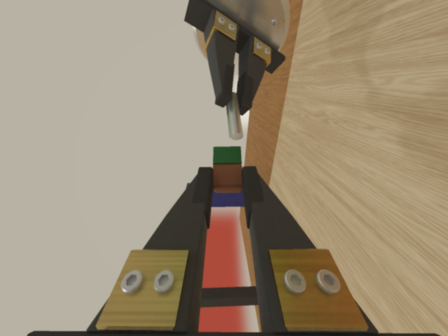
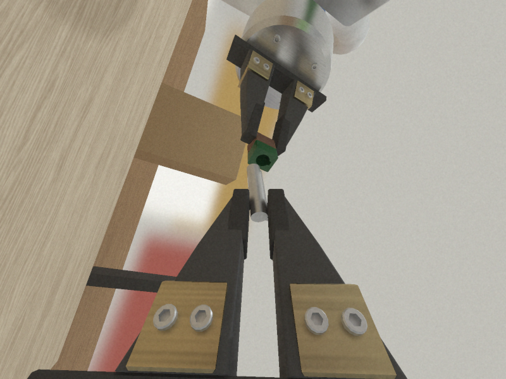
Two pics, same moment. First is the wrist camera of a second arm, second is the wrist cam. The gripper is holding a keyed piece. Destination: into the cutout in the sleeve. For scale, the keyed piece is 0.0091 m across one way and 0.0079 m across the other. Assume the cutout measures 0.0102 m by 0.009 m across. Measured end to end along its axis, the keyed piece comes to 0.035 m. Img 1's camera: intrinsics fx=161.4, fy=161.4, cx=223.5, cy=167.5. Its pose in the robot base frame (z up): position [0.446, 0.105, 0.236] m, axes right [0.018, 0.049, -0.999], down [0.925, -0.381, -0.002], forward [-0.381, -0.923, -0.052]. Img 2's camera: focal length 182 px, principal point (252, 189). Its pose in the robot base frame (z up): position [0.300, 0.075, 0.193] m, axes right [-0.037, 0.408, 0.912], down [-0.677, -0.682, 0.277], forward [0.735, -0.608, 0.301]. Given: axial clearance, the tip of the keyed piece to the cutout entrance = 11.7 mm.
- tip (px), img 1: (237, 136)
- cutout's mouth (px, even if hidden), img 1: (227, 151)
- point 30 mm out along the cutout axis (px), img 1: (226, 112)
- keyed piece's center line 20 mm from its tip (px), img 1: (234, 112)
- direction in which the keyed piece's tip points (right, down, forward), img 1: [0.07, 0.91, -0.40]
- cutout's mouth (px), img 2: (262, 160)
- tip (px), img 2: (253, 168)
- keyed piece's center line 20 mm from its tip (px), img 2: (256, 193)
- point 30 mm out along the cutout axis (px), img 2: (266, 191)
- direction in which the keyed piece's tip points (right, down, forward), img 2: [-0.08, -0.71, 0.70]
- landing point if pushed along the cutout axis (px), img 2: (252, 158)
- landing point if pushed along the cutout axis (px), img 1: (237, 152)
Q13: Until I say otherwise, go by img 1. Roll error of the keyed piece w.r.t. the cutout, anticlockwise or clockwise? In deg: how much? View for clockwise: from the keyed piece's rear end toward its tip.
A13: 1° clockwise
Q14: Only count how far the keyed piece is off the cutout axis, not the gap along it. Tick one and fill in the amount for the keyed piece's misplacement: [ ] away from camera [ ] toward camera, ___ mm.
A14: Away from camera, 1.7 mm
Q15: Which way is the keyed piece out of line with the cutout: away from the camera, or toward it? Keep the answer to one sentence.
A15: It is out of line away from the camera.
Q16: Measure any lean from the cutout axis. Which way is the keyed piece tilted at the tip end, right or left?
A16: Right
